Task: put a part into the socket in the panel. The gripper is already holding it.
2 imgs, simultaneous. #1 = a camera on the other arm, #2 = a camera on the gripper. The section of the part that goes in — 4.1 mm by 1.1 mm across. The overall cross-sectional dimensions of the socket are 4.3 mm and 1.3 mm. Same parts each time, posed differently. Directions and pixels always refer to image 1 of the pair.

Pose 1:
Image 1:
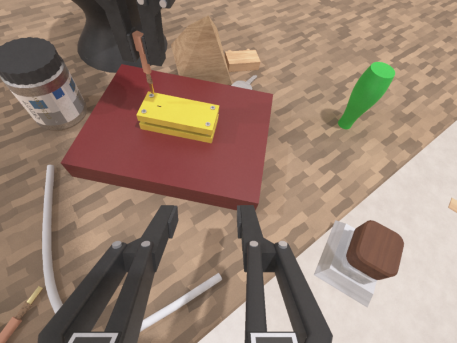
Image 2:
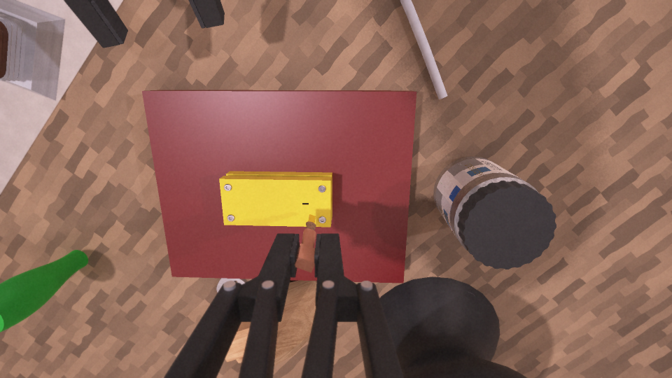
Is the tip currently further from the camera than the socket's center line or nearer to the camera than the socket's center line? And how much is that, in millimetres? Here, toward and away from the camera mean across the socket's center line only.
further, 5.9 mm
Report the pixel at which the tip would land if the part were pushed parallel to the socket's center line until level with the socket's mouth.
[154, 102]
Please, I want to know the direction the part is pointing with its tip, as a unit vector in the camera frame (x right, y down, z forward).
[-0.05, 0.55, 0.83]

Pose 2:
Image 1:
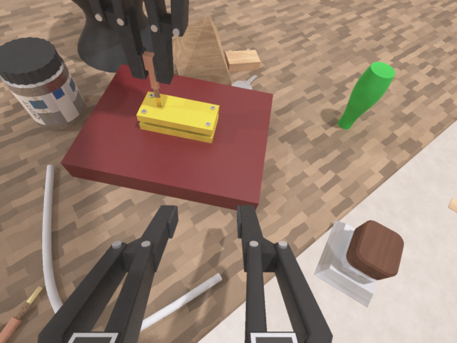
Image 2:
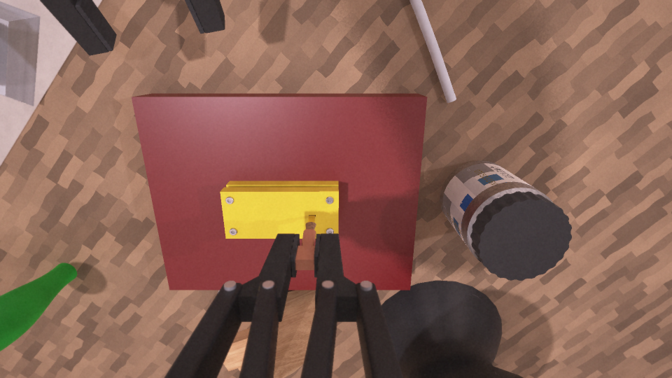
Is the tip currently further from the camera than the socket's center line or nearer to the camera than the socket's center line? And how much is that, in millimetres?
0.0 mm
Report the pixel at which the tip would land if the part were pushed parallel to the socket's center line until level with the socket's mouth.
[159, 106]
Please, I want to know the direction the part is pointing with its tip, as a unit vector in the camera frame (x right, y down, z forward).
[-0.09, 0.51, 0.86]

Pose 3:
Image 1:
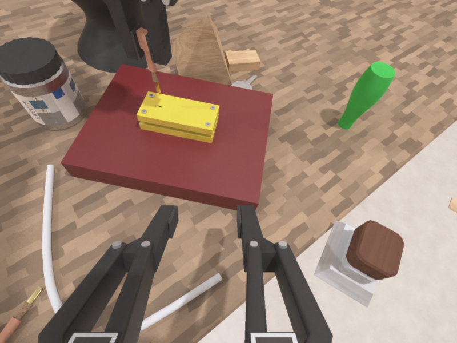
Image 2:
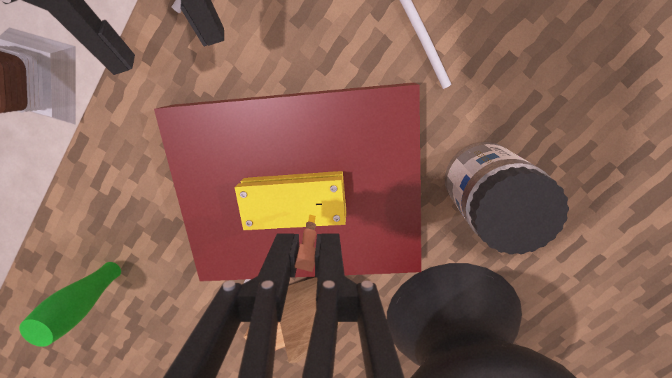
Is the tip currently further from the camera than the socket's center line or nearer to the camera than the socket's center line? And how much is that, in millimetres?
nearer, 0.8 mm
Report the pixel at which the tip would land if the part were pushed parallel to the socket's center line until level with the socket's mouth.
[161, 106]
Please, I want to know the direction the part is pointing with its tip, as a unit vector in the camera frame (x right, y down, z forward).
[-0.02, 0.53, 0.85]

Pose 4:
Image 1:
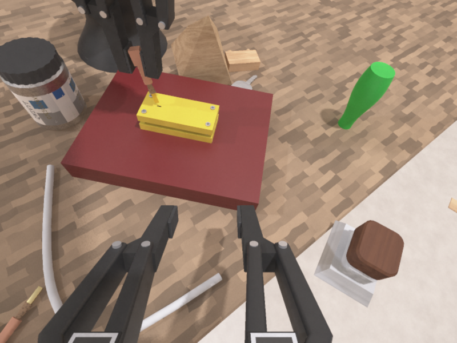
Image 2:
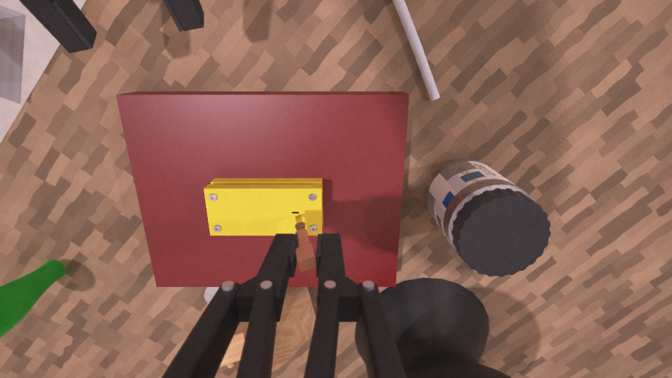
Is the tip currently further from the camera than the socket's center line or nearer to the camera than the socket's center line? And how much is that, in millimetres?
further, 2.1 mm
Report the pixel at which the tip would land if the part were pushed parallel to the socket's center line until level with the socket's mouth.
[157, 104]
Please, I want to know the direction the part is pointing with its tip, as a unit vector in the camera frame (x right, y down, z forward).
[0.09, 0.53, 0.84]

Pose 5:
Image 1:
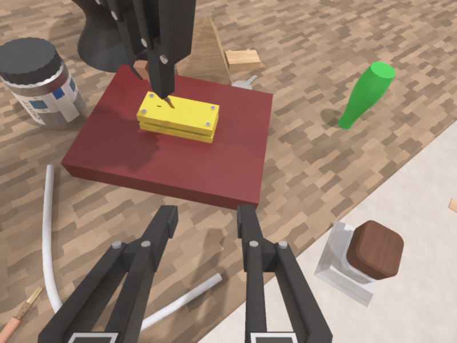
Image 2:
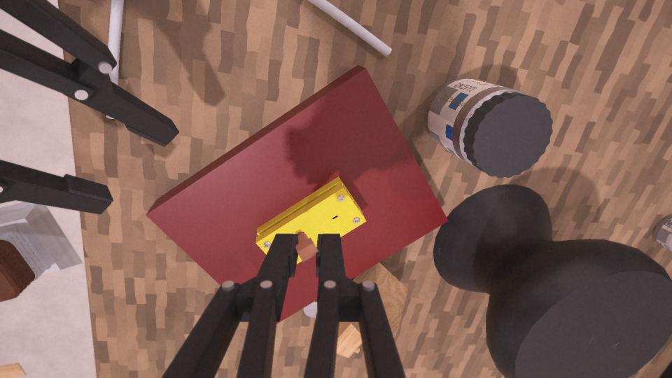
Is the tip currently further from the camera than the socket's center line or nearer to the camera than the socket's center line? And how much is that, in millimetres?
nearer, 24.5 mm
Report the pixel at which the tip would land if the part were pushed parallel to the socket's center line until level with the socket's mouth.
[175, 124]
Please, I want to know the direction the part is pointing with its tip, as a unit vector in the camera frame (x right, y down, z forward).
[0.19, 0.29, 0.94]
